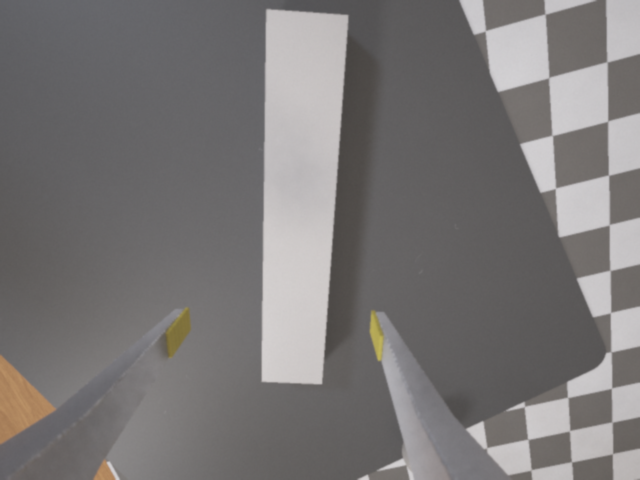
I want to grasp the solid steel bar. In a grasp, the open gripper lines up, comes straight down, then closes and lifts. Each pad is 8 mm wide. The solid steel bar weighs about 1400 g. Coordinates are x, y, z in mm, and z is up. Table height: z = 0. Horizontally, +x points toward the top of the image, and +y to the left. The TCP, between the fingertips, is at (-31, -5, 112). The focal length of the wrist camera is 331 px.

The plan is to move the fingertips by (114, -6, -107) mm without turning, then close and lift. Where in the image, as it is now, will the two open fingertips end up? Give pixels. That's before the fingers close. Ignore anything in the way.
(252, 22) and (358, 25)

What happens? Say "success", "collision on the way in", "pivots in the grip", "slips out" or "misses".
pivots in the grip

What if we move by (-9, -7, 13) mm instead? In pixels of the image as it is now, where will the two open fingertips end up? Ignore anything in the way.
(200, 368) and (399, 370)

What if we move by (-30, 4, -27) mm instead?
(212, 349) and (347, 351)
